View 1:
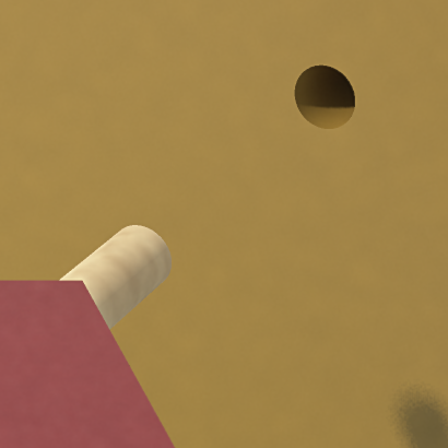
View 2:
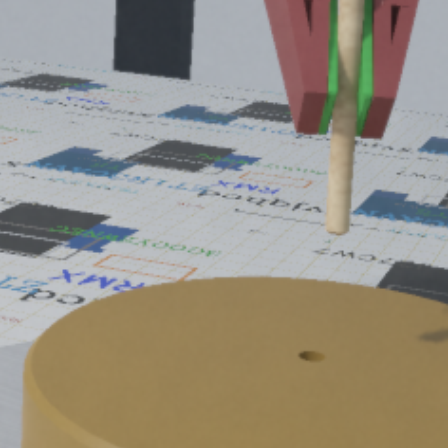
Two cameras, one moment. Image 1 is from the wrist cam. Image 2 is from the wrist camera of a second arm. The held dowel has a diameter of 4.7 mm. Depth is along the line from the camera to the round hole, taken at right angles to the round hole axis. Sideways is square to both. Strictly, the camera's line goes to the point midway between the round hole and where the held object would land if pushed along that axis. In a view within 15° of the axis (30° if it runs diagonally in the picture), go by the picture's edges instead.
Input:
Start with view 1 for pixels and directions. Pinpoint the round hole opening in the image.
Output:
(324, 97)
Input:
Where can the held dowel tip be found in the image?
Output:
(146, 251)
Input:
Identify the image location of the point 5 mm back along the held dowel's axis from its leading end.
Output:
(111, 281)
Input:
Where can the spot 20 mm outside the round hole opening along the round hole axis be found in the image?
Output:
(191, 187)
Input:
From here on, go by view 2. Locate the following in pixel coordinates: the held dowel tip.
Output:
(336, 233)
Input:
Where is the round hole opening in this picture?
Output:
(312, 356)
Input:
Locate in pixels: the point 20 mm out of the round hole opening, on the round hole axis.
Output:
(320, 260)
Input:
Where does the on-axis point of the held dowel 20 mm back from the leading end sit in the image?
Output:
(343, 131)
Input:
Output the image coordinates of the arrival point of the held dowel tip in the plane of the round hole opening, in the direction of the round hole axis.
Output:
(325, 356)
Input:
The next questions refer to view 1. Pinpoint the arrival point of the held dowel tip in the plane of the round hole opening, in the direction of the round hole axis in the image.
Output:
(321, 128)
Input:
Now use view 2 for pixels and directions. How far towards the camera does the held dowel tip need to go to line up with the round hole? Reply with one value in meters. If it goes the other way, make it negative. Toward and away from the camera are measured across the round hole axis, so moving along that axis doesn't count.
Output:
0.0004
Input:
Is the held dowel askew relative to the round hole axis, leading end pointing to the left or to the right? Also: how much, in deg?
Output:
2° right
